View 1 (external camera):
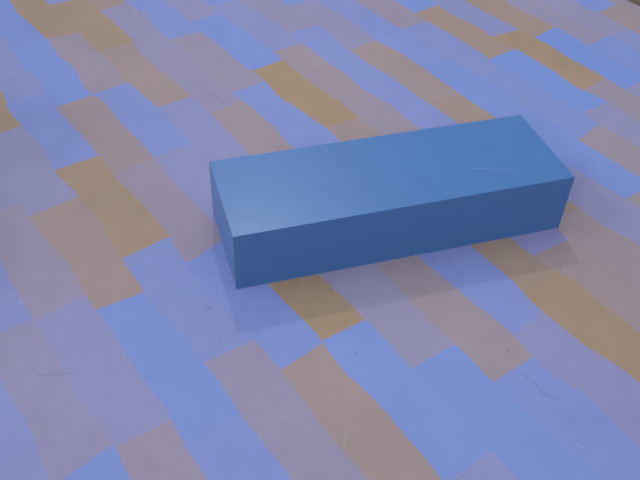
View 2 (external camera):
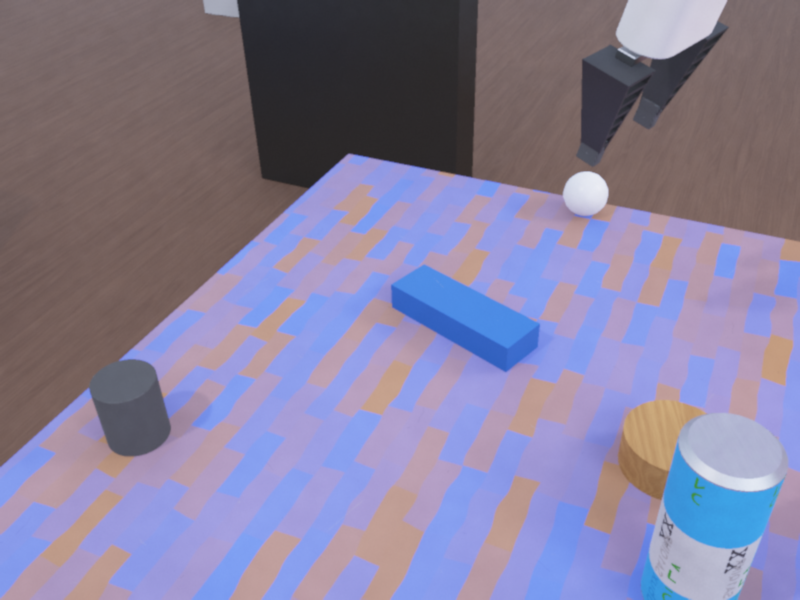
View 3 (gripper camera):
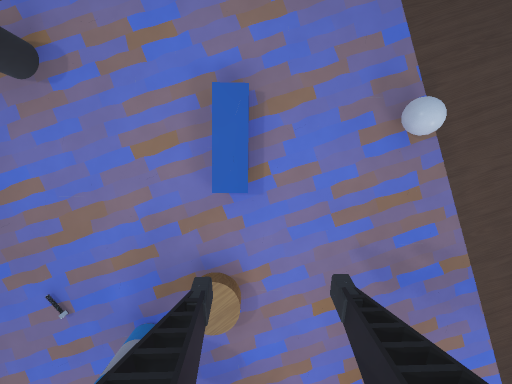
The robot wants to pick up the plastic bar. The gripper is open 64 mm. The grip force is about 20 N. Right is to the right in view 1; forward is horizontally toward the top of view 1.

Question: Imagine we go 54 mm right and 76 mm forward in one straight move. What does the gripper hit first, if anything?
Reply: Nothing
